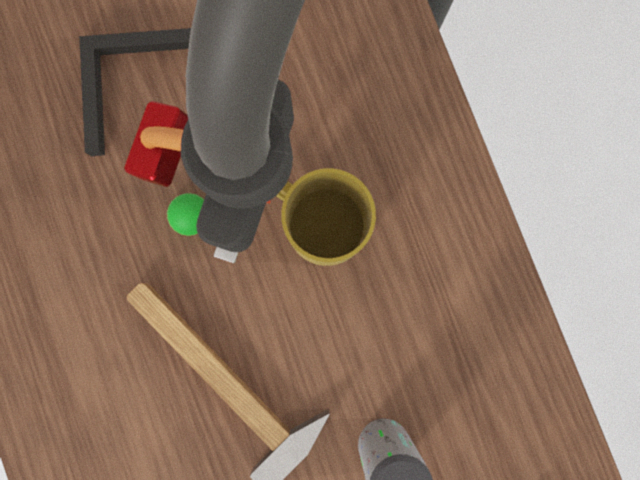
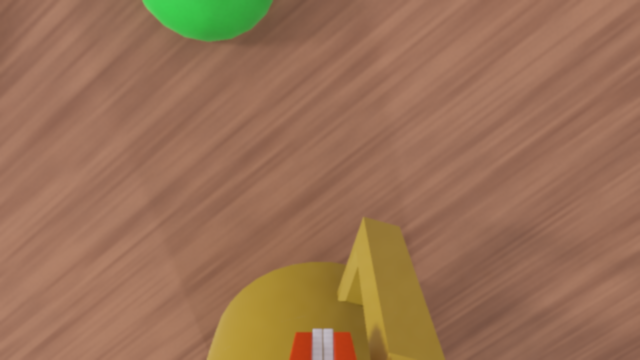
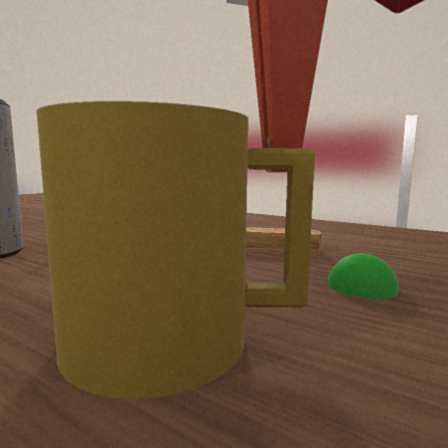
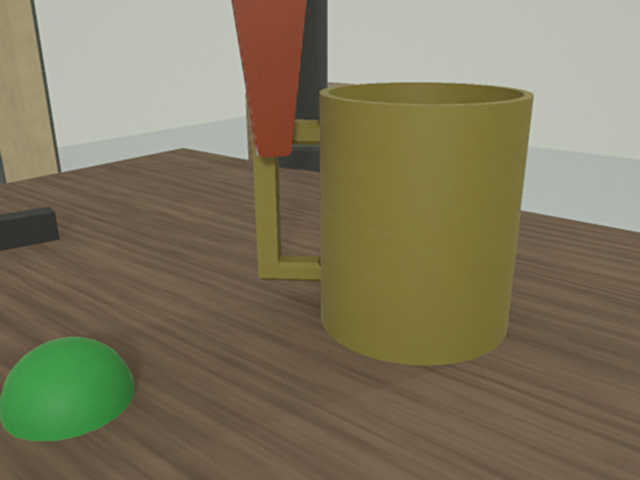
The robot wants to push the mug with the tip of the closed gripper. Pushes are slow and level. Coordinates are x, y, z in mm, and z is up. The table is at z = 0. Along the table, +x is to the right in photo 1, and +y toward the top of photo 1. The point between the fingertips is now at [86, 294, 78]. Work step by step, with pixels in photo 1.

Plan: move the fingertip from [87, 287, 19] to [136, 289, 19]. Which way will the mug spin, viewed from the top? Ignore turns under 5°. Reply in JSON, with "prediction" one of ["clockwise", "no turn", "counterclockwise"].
Center of mass: [322, 218]
Path: [271, 211] to [319, 209]
Looking along the push, its line passes 12 mm left of the center of mass.
Pushing on the left turns it clockwise.
Answer: {"prediction": "clockwise"}
